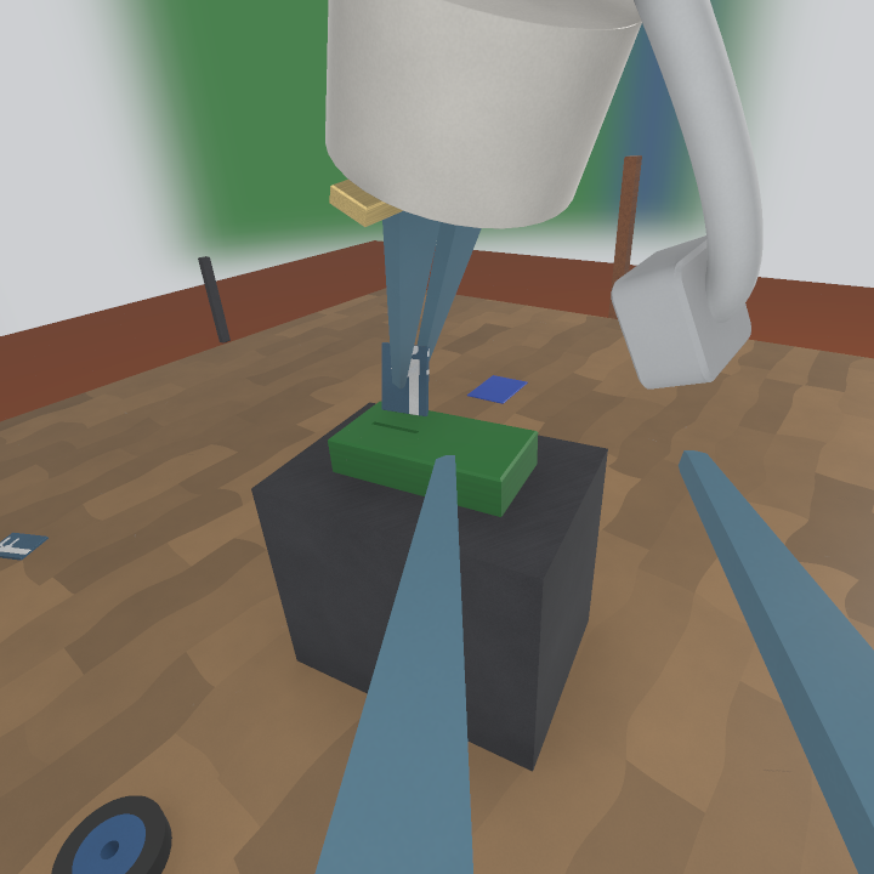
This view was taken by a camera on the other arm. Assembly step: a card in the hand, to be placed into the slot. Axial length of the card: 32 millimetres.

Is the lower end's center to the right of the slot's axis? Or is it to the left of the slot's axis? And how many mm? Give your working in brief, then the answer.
Lower end at (404,412), slot at (394,427)
Gap along the axis ≈ 2.4 mm
Pushed straight in, it lands at (405,417)
Its miss has a component of 11.2 px right
Scale that way ≈ 2.15 px/mm
Offset = 11.2 / 2.15 = 5.2 mm
=> Right, 5.2 mm

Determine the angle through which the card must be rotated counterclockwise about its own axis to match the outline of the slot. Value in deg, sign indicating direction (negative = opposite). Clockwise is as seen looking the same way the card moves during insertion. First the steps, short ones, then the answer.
Across its lower end, its midline runs from (383,409) to (427,416)
Matched to the slot, that would run from (383,409) to (426,416)
So it's rolled about 1° counterclockwise
=> -1

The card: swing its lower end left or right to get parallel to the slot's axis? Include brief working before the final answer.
Lower end at (404,412)
10 mm back along its center line: (404,391)
If it were straight, that would be at (402,393)
The difference has a component of 2.1 px right
At about 2.16 px/mm, that's 2.1 / 2.16 = 1.0 mm
Its rear end leans asin(1.0 / 10) = 6° that way, so its lower end points left
=> Right

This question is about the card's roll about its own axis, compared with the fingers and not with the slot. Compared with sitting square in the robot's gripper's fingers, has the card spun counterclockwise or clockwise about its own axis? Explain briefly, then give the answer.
Across its lower end, its midline runs from (383,409) to (427,416)
Square in the fingers, that would run from (387,408) to (423,417)
So it's rolled about 15° counterclockwise
=> Counterclockwise

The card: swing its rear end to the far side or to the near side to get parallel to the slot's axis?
Near side

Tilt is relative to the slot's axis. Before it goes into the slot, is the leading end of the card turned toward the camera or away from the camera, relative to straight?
toward

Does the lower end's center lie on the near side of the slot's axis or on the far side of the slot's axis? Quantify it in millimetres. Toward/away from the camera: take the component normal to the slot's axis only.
Far side, 9.2 mm

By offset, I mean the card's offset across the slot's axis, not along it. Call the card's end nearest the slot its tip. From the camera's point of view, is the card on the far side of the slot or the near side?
The far side
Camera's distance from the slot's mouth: 25.4 cm
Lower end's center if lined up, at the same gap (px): (394,422)
